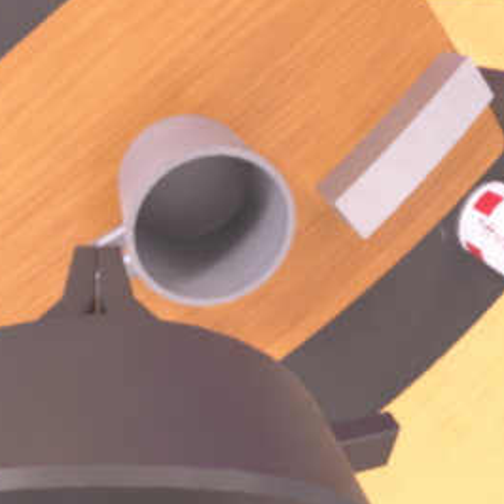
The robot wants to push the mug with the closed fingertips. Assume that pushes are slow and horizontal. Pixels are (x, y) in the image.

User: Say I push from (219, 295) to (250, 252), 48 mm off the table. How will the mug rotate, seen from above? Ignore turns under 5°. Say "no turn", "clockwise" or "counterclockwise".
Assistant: counterclockwise
